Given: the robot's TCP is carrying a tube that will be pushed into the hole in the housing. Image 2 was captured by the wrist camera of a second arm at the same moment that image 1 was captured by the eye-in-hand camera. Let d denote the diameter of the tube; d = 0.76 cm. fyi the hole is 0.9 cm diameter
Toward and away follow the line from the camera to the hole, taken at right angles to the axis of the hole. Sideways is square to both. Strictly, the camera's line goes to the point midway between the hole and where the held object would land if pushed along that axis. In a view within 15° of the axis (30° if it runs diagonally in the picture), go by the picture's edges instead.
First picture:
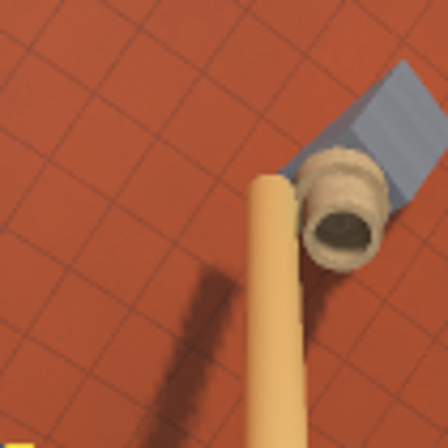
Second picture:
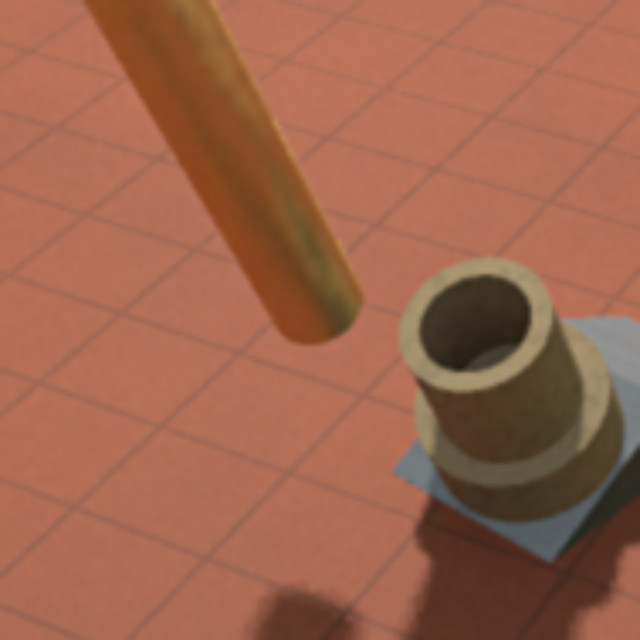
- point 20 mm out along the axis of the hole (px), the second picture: (400, 167)
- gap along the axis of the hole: 0.2 mm

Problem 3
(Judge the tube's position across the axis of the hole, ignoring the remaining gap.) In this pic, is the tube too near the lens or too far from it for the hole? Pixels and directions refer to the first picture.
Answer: Too near

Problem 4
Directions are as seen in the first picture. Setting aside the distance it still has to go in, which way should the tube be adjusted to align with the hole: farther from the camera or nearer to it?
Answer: Farther
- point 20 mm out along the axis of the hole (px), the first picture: (348, 296)

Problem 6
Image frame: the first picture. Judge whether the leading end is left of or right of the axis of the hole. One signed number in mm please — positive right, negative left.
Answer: -10.9

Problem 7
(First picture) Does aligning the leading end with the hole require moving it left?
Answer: no
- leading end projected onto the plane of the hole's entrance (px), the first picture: (270, 195)

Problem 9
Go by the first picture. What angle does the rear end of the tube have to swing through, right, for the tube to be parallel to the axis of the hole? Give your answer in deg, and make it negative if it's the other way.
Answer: -1
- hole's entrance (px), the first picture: (342, 236)
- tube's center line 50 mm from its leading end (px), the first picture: (273, 365)
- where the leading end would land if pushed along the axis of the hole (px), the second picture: (318, 306)
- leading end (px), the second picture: (318, 305)
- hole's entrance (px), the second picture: (475, 323)
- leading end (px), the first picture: (270, 195)
